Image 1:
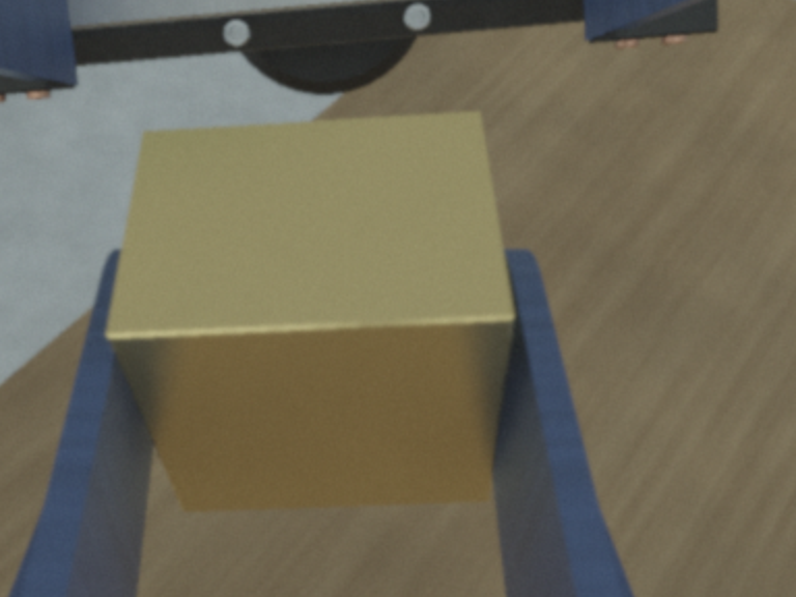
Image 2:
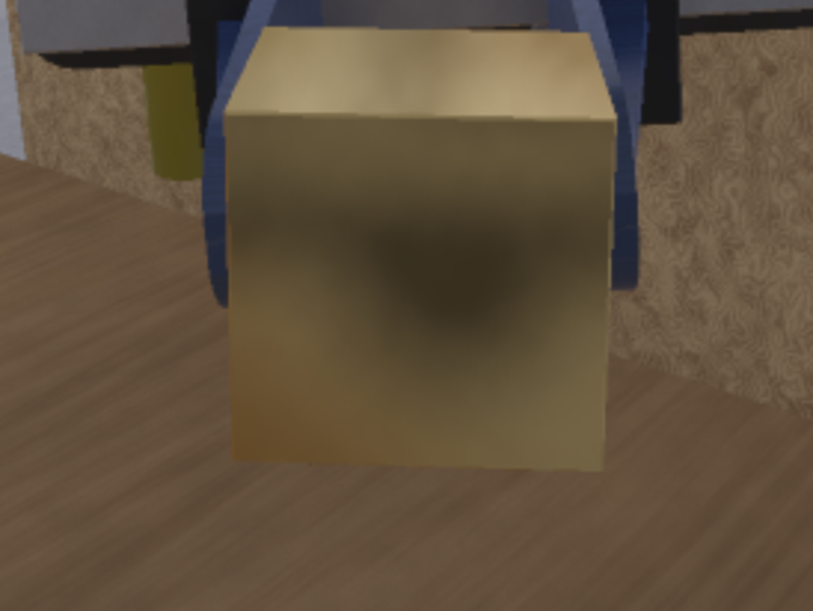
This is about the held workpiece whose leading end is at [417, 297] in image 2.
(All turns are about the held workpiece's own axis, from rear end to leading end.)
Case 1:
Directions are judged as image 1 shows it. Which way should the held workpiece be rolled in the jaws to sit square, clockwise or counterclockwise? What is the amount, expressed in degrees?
Clockwise, 4°
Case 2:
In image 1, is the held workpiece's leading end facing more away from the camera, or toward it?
Away
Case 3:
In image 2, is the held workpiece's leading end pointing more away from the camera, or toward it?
Toward
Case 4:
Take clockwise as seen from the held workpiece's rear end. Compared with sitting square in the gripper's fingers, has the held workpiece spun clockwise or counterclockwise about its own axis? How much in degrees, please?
Counterclockwise, 4°
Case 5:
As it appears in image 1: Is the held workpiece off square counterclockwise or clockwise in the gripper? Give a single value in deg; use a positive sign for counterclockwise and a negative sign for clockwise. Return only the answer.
4
